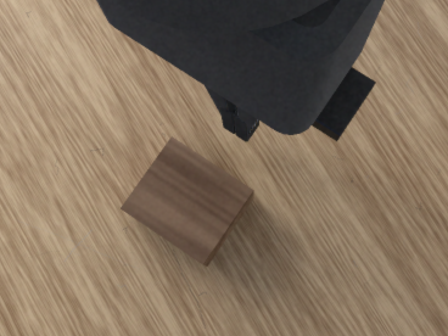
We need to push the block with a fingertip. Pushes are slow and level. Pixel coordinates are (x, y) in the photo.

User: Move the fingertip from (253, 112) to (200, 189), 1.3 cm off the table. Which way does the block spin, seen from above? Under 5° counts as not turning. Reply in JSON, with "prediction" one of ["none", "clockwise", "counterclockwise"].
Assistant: {"prediction": "none"}
